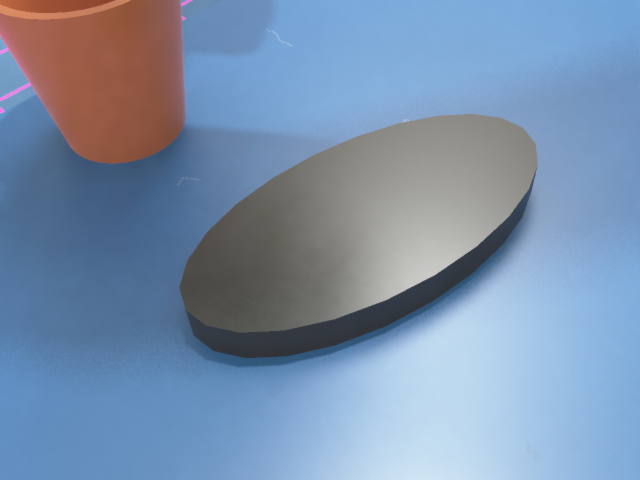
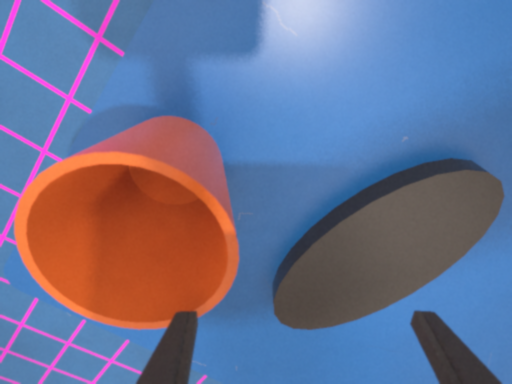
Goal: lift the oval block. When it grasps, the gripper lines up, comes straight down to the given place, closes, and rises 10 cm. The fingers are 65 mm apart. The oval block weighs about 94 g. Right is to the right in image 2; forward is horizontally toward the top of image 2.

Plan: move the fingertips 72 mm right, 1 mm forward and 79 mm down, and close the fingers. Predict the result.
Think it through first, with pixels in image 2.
Open fingertips: [363, 190] and [491, 190]
Their height above the table: 7 mm
Way in: a finger hits the oval block at [498, 201].
Answer: A finger hits the oval block on the way in.
